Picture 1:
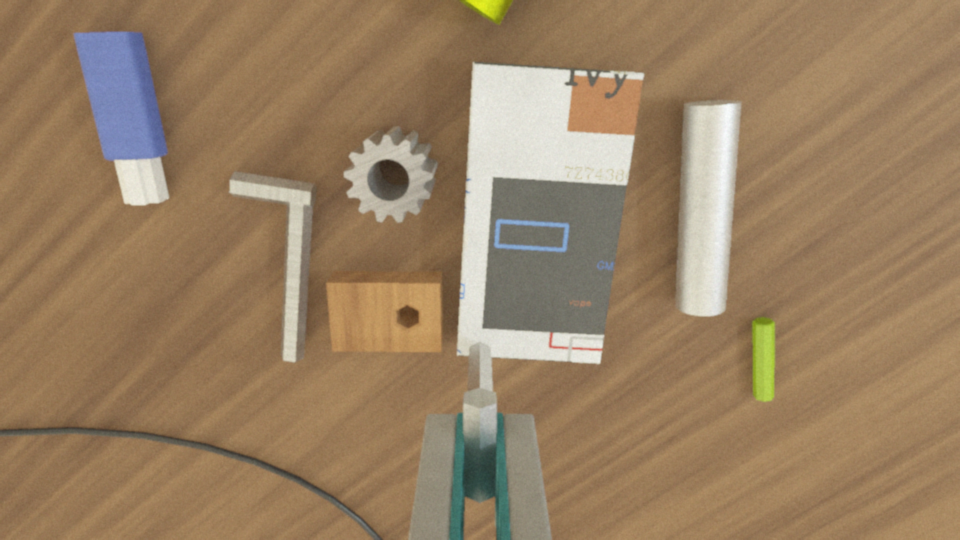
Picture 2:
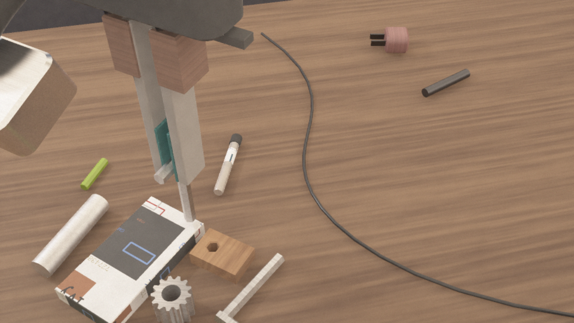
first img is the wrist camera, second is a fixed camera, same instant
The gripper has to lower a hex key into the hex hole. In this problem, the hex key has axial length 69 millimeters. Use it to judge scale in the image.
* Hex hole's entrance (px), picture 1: (407, 318)
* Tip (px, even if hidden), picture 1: (480, 351)
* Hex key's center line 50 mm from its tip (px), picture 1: (480, 440)
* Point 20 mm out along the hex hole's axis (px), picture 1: (400, 344)
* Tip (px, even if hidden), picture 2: (190, 218)
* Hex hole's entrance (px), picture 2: (212, 246)
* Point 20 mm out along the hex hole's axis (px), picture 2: (210, 229)
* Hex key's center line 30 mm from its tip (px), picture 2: (185, 192)
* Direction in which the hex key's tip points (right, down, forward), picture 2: [0.00, 0.71, 0.71]
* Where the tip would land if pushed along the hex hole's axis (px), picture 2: (191, 224)
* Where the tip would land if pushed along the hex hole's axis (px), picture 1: (480, 342)
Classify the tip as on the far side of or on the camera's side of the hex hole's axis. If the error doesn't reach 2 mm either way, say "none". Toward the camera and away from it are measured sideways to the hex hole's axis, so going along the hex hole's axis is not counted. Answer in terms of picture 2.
Far side
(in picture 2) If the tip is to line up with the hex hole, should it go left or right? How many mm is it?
Right, 12.8 mm
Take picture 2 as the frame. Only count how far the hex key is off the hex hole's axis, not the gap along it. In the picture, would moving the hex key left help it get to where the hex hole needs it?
No
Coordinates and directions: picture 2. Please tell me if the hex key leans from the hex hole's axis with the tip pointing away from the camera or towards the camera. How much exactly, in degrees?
0°
